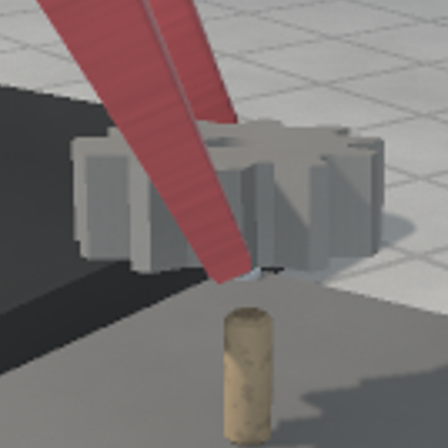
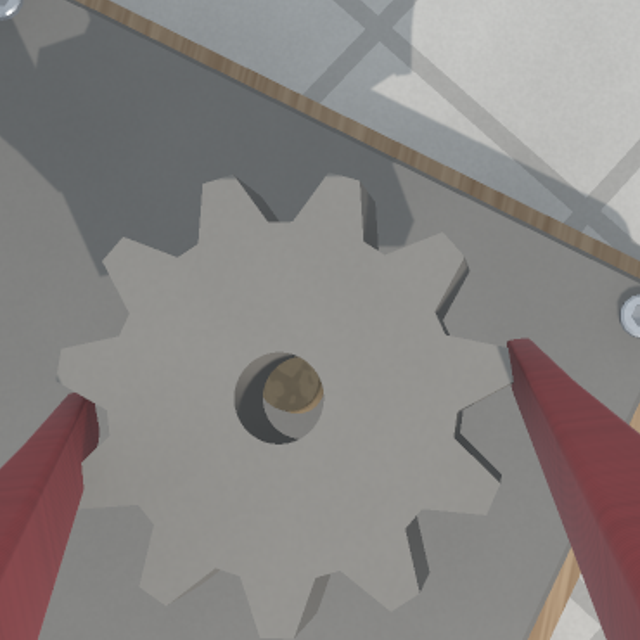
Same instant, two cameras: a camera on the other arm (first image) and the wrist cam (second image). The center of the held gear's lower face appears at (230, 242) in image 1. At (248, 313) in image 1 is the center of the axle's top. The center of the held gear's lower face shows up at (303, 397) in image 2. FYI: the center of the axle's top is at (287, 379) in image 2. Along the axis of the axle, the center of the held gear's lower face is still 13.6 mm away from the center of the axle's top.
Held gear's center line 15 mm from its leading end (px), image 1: (229, 153)
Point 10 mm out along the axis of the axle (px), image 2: (282, 375)
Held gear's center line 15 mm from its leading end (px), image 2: (281, 398)
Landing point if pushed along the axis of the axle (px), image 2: (308, 400)
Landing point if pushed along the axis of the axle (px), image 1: (229, 318)
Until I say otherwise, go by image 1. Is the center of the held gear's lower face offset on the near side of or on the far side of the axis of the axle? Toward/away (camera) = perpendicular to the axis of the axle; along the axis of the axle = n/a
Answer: Near side
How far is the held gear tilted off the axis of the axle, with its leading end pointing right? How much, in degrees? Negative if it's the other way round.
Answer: 1.1
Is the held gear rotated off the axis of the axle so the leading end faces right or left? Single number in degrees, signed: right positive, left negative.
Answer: 1.1
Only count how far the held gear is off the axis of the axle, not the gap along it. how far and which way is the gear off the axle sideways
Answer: 3 mm left
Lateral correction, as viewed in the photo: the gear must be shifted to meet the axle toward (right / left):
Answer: Right
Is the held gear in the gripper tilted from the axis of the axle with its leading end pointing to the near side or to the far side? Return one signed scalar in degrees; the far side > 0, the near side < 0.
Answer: -6.4
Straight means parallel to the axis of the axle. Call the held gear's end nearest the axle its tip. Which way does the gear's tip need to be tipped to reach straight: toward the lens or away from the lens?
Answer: Away from the lens, by 6.4°.
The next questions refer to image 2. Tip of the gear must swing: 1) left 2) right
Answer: 1
